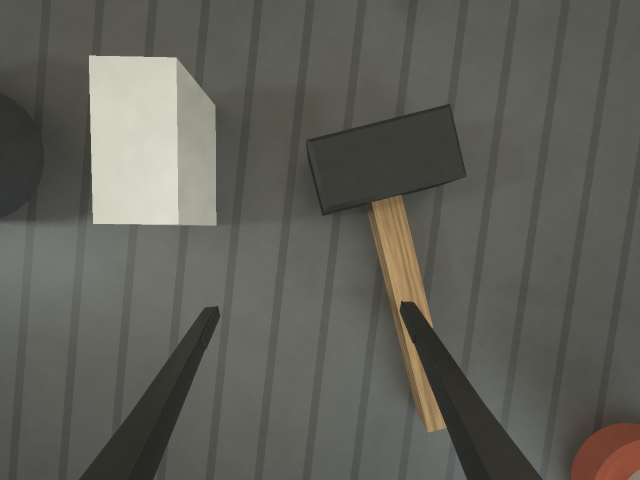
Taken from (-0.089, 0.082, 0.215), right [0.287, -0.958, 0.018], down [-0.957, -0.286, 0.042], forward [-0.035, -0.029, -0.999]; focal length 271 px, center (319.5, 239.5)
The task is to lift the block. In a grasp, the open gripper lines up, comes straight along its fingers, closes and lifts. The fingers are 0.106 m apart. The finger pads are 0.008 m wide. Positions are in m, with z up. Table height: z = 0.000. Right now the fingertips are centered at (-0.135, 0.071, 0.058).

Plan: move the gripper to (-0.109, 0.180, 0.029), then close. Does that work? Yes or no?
Yes

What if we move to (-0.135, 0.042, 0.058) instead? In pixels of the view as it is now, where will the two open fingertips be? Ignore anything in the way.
(267, 324) and (447, 319)

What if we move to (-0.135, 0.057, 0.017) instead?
(258, 299) and (401, 295)

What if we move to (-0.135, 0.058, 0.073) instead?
(233, 326) and (431, 320)

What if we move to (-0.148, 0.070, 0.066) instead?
(210, 338) and (399, 333)
